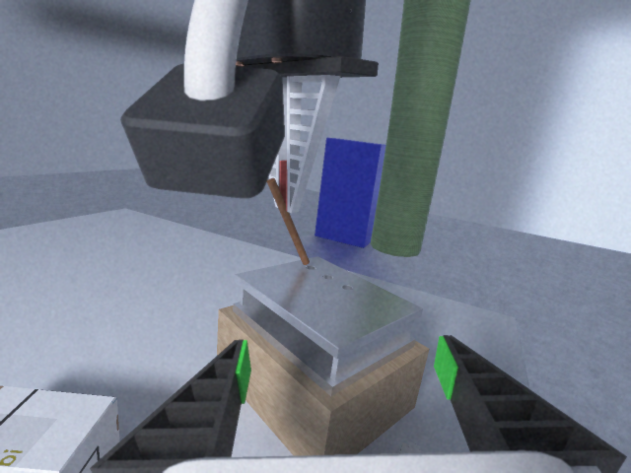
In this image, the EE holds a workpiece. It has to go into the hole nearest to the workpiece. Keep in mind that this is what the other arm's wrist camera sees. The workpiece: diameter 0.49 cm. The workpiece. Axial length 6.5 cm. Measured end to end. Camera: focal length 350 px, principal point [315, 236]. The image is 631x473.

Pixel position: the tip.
[306, 262]

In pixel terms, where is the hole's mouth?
[310, 267]

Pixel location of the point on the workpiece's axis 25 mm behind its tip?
[294, 234]

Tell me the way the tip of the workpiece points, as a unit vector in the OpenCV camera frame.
[0.28, 0.74, 0.60]

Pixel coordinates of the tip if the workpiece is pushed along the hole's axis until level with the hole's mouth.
[305, 266]

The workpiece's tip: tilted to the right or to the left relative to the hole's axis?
right

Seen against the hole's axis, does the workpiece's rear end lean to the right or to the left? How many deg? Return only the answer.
22° left

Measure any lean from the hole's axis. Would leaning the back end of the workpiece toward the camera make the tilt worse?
Yes

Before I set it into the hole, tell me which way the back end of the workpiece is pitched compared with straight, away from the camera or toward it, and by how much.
Toward the camera by 23°
